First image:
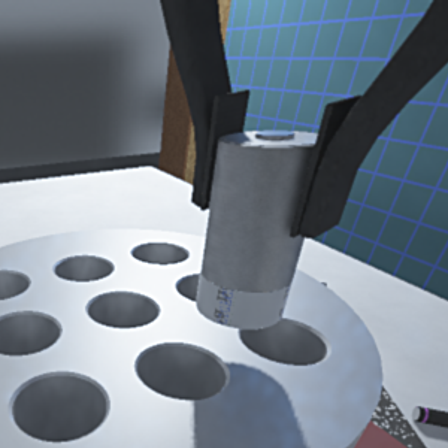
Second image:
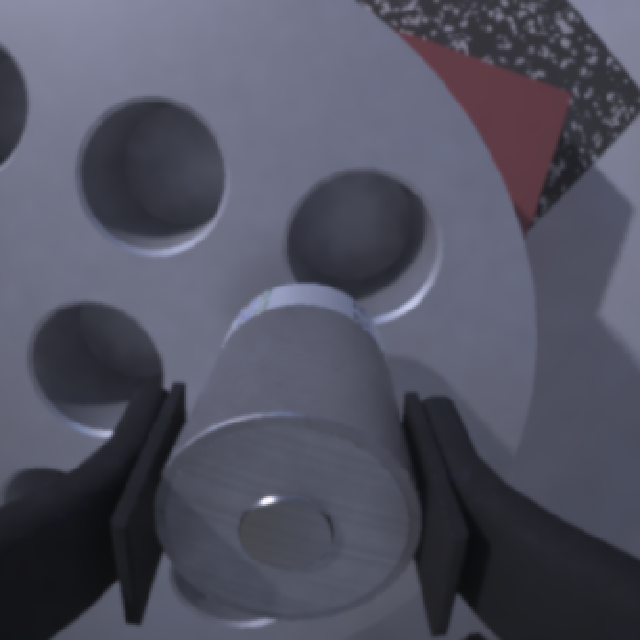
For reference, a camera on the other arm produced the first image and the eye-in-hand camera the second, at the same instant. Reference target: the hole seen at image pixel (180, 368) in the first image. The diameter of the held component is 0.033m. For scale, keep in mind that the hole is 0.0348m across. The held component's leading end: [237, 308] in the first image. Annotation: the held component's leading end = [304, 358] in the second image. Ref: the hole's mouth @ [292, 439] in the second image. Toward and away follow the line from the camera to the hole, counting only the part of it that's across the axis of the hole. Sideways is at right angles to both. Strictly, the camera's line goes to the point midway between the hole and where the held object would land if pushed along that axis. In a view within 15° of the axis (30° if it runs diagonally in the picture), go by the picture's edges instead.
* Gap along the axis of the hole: 17.4 mm

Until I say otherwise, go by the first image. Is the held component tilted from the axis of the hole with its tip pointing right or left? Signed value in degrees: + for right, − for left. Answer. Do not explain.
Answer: 2
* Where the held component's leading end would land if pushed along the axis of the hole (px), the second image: [304, 331]

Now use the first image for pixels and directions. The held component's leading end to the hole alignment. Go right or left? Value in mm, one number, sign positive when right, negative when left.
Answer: -16.6

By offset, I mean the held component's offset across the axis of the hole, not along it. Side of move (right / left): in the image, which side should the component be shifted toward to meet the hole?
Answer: Left
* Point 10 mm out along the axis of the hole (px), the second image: [292, 458]

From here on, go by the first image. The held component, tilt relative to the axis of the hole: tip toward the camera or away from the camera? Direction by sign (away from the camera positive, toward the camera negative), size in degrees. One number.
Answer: -1
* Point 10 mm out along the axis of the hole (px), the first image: [184, 348]

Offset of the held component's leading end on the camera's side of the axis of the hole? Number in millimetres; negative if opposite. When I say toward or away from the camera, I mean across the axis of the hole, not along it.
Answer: -23.6

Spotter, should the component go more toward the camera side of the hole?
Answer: Yes
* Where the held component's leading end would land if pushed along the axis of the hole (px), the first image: [229, 343]
